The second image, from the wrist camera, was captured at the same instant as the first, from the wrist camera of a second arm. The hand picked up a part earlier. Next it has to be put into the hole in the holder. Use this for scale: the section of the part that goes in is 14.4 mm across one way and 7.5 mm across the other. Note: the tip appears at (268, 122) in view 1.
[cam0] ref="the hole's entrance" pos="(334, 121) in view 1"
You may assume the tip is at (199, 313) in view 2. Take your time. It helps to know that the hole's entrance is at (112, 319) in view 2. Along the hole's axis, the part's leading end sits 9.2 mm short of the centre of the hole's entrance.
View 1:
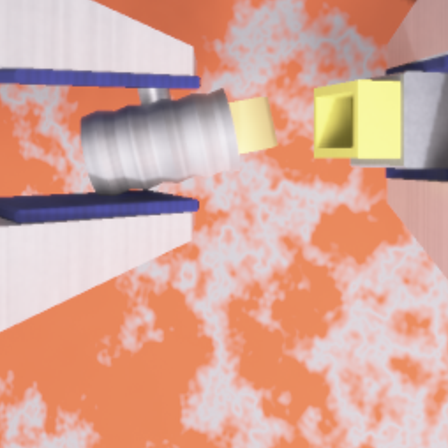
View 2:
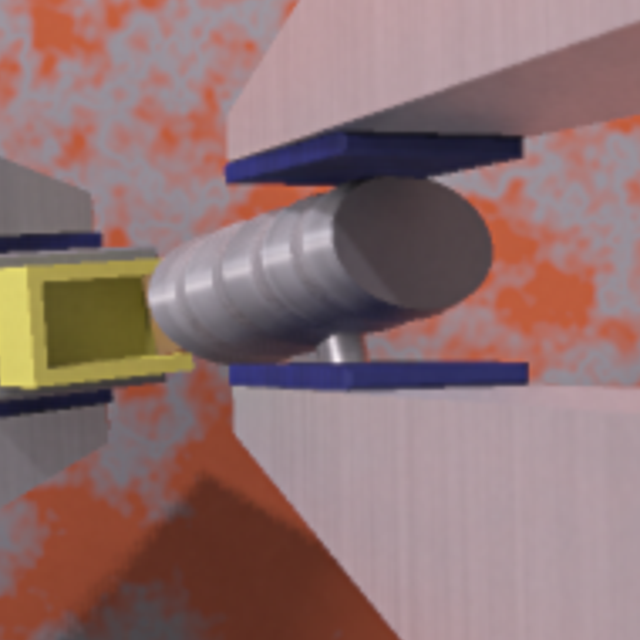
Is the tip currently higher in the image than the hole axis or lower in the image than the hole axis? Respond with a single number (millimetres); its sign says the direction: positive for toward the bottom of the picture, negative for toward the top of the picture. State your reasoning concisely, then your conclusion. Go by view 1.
Tip at (268, 122), hole at (334, 121)
Gap along the axis ≈ 9.2 mm
Pushed straight in, it lands at (325, 123)
Its miss has a component of 2.1 px toward the bottom of the picture
Scale that way ≈ 6.41 px/mm
Offset = 2.1 / 6.41 = 0.3 mm
=> 0.3

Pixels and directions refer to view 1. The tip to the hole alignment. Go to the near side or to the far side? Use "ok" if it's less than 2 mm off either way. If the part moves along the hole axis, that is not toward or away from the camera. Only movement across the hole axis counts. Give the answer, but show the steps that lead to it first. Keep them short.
View 1: tip at (268, 122), hole at (334, 121)
View 2: tip at (199, 313), hole at (112, 319)
Let g be the gap along the axis, d the offset away from view 1's camera, and s the offset downward in view 1
s ≈ 0.3 mm
In view 1 it looks 10.0 mm out along the axis: 0.93 g + 0.37 d = 10.0
In view 2 it looks 8.2 mm out along the axis: 0.53 g + 0.85 d = 8.2
Solving: g = 9.2 mm, d = 3.9 mm
=> near side

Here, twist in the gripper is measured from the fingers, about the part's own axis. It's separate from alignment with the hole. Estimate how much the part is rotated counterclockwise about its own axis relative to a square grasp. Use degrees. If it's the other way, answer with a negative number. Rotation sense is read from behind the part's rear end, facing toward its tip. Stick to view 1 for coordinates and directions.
3

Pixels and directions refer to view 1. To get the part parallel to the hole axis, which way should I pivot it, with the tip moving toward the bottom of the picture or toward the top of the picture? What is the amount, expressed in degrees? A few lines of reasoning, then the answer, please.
Tip at (268, 122)
20 mm back along its center line: (134, 147)
If it were straight, that would be at (133, 119)
The difference has a component of 28.7 px toward the bottom of the picture
At about 6.87 px/mm, that's 28.7 / 6.87 = 4.2 mm
Its rear end leans asin(4.2 / 20) = 12° that way, so its tip points toward the top of the picture
=> down, 12°

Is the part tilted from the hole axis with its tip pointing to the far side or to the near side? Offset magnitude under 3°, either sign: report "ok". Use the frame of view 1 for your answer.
near side
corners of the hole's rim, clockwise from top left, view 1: (316, 97), (353, 91), (353, 147), (316, 148)
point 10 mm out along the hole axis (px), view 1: (271, 120)
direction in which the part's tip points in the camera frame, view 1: [0.95, -0.20, 0.25]
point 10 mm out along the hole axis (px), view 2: (169, 318)
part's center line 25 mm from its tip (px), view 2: (407, 244)
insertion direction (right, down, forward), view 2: [-0.61, 0.01, 0.79]
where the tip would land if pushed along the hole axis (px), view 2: (146, 315)
